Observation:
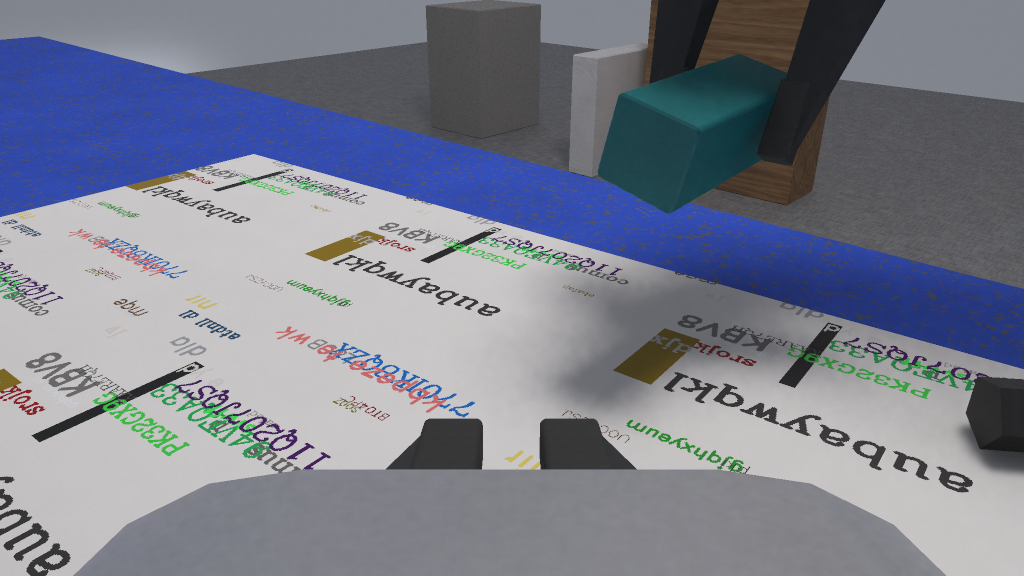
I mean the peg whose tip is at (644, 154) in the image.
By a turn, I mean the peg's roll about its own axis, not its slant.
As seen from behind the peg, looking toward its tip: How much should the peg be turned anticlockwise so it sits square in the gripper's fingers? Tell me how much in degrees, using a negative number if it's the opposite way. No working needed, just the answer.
-15

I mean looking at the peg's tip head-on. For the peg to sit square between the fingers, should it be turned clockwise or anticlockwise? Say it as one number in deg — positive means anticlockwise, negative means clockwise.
15

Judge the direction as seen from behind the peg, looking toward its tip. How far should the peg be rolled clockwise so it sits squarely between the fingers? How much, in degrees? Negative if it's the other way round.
15
